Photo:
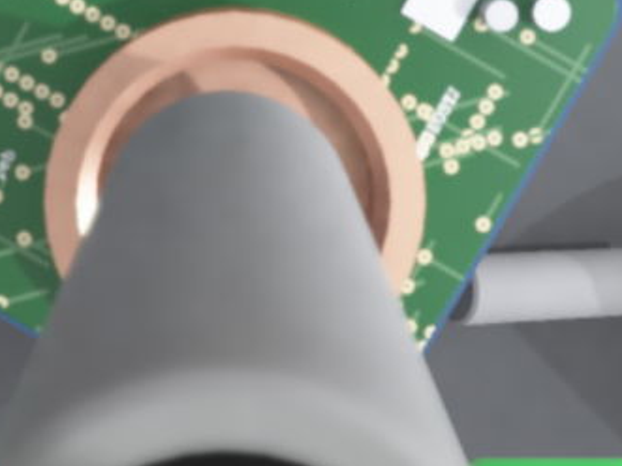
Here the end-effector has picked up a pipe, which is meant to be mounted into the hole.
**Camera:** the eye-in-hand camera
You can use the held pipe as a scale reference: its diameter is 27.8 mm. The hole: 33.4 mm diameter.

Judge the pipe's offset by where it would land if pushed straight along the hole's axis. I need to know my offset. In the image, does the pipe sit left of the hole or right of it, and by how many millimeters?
Left of it, 0.9 mm

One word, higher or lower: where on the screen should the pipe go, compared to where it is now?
lower

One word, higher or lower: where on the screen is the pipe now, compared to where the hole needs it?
higher
